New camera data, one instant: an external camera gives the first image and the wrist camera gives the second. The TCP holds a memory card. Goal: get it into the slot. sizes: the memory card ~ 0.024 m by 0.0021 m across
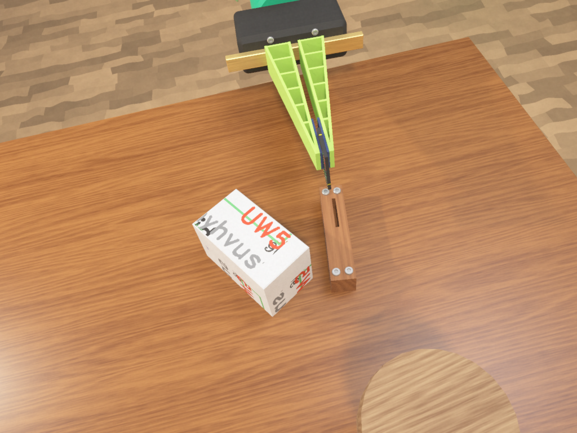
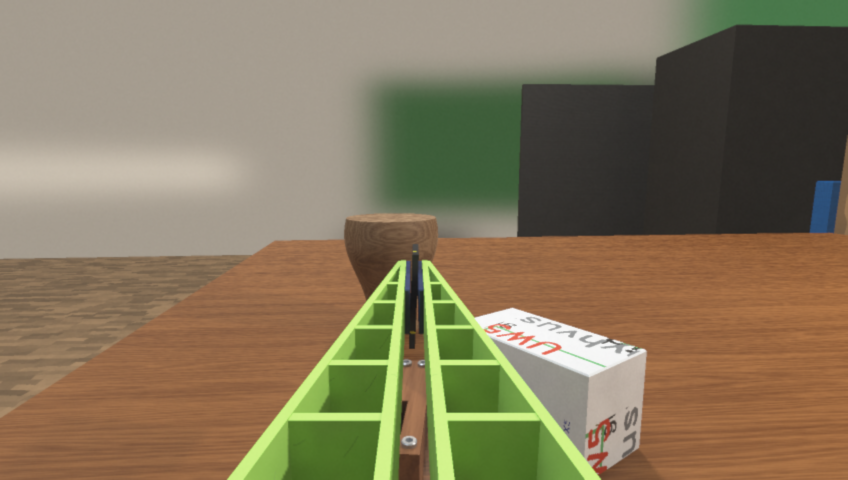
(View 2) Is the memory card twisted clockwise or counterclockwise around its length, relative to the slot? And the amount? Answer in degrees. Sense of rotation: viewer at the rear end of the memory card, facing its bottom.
5° counterclockwise
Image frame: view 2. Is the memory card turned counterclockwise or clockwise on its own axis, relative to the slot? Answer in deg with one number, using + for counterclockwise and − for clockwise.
5
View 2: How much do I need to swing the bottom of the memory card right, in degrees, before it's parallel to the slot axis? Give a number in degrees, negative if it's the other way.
2
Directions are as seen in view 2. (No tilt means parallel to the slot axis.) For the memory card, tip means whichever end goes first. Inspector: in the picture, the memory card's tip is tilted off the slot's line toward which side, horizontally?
Left
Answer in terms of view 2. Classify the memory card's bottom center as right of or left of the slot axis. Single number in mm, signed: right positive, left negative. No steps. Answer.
4
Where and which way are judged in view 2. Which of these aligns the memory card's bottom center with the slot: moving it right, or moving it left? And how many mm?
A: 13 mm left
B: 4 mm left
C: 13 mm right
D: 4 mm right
B
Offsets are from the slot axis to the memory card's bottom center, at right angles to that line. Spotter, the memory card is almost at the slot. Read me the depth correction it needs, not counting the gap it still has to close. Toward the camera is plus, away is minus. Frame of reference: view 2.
-6 mm
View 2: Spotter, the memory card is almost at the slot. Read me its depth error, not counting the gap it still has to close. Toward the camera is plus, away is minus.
+6 mm
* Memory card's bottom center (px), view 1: [326, 175]
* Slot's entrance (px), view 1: [335, 212]
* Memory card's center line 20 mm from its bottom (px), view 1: [323, 155]
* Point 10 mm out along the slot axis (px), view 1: [335, 203]
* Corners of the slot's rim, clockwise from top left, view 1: [331, 198], [335, 198], [339, 226], [335, 226]
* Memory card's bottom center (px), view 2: [412, 337]
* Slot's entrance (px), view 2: [401, 416]
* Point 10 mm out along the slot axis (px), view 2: [401, 391]
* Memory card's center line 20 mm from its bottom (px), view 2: [414, 282]
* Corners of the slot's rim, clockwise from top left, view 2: [401, 400], [407, 400], [400, 434], [393, 434]
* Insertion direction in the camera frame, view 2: [0.00, 0.99, 0.15]
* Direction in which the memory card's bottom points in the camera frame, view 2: [-0.04, 0.99, 0.13]
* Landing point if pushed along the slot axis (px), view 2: [412, 425]
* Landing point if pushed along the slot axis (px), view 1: [327, 206]
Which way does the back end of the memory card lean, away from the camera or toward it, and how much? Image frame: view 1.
Toward the camera, 2 degrees.
